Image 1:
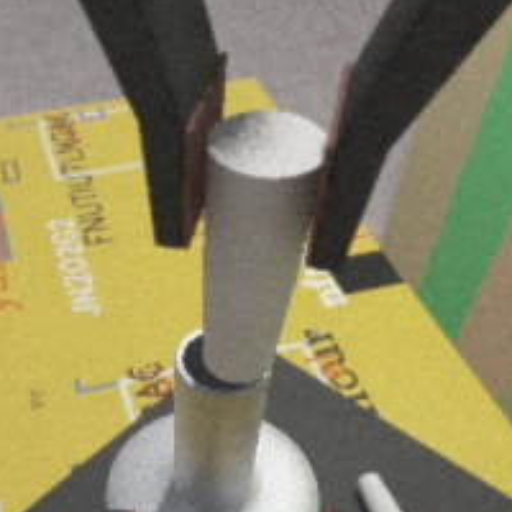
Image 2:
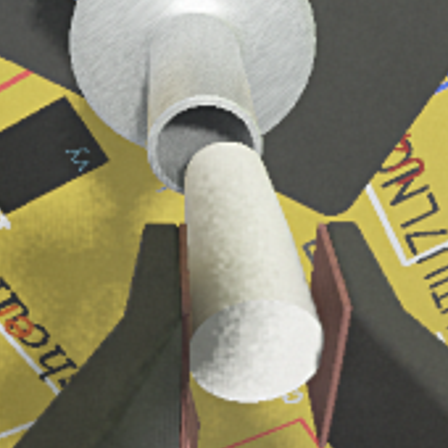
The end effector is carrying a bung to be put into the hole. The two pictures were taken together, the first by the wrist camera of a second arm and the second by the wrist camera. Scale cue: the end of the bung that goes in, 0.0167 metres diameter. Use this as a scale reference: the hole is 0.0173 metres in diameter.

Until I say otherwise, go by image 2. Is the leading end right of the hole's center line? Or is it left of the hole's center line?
Right

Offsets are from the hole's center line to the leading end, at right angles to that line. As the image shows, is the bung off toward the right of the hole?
Yes

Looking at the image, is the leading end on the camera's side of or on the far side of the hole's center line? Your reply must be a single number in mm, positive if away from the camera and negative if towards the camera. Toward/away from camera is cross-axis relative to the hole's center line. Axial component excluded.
+3.5

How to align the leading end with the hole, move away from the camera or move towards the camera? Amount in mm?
3.5 mm towards

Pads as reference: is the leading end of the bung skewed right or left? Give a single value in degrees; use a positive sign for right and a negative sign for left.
-1

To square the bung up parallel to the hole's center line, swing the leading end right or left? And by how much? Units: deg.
1 degree right
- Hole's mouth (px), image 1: (223, 358)
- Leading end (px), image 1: (237, 356)
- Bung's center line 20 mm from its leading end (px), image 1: (248, 277)
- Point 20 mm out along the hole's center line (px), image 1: (229, 283)
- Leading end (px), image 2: (225, 177)
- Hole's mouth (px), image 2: (204, 149)
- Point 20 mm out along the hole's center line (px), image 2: (211, 210)
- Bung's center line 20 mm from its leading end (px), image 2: (237, 243)
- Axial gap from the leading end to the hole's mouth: 4.4 mm
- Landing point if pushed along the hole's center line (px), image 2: (223, 165)
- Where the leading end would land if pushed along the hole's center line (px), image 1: (236, 372)
